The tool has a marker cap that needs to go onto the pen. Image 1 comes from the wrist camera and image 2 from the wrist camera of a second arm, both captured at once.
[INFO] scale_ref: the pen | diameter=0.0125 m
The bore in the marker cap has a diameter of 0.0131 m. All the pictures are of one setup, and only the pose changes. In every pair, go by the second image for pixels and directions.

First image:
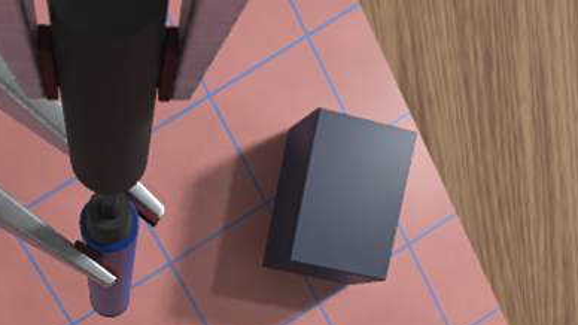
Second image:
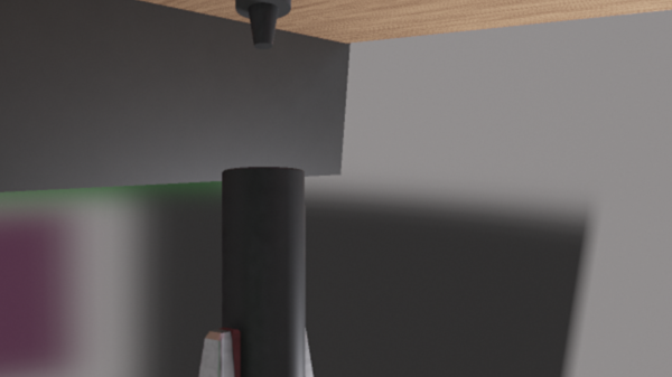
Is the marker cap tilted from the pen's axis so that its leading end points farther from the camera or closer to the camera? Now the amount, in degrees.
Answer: 0°
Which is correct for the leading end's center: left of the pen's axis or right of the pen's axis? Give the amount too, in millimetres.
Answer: 0.0 mm
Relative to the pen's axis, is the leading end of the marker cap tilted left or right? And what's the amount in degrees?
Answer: 0°
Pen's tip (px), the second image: (263, 46)

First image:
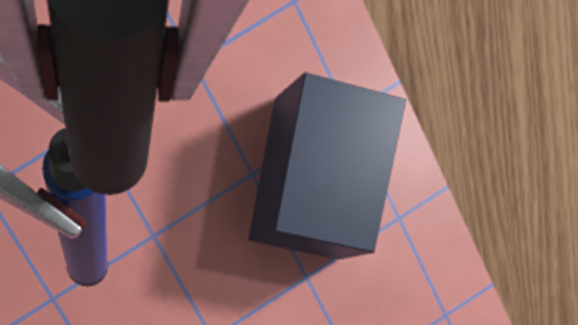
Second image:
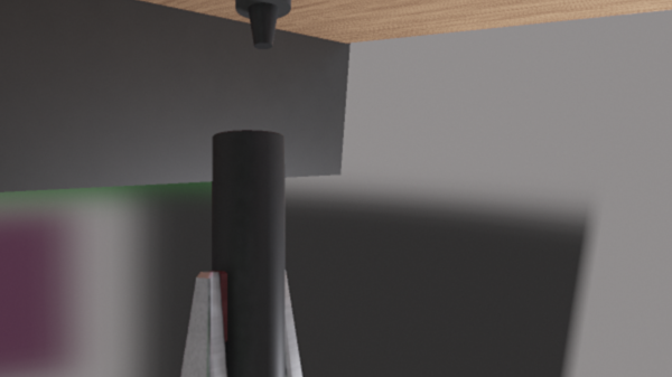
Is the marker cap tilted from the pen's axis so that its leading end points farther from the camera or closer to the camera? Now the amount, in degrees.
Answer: 0°
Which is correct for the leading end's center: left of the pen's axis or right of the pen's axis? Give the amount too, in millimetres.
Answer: Left, 3.2 mm
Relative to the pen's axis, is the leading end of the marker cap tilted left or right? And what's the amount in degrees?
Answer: 0°
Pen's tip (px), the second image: (263, 46)

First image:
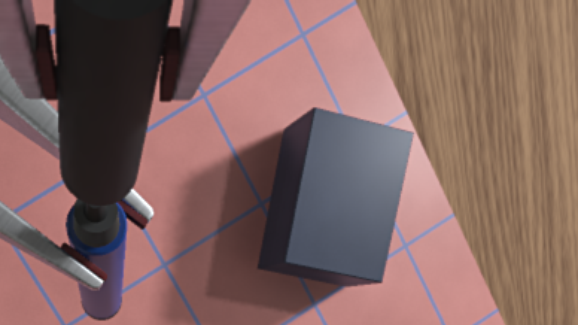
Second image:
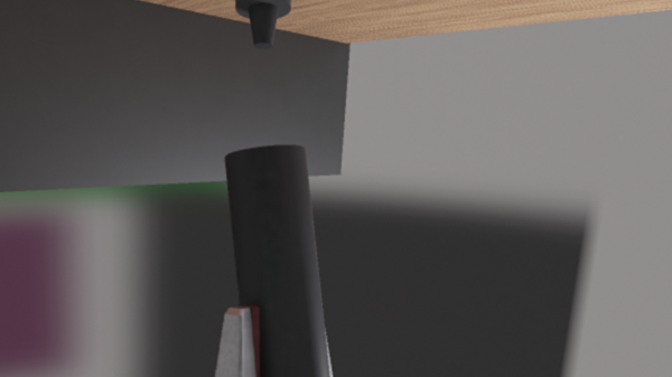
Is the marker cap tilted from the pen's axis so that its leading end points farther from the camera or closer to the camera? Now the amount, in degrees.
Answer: 0°
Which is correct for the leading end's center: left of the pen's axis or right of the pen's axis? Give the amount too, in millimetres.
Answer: Right, 0.3 mm
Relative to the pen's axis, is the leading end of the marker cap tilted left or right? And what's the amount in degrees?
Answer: Left, 6°
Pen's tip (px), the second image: (263, 46)

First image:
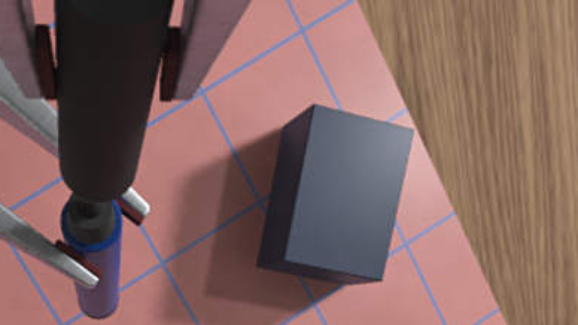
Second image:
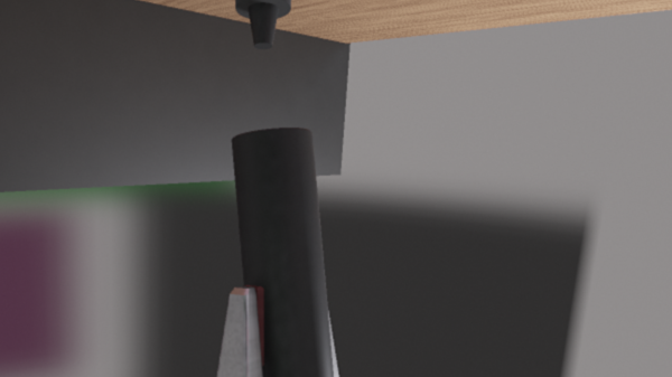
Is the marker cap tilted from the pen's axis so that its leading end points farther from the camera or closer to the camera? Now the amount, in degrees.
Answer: Closer, 1°
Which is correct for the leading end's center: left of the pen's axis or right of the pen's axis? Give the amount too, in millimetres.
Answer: Right, 1.7 mm
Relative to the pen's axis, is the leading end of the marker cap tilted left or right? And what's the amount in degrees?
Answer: Left, 5°
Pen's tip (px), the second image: (263, 46)

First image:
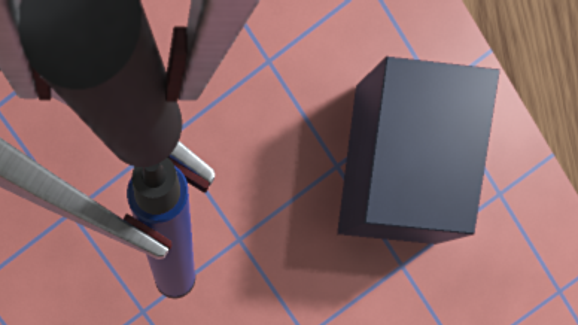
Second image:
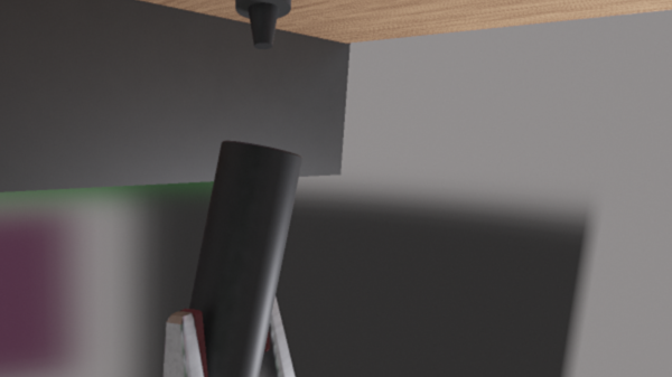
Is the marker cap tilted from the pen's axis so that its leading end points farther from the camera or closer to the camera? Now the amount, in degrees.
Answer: Closer, 3°
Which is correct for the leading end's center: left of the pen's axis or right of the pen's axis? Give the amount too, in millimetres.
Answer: Left, 0.2 mm
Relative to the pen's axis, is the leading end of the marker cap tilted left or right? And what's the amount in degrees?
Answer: Right, 11°
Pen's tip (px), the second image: (263, 46)
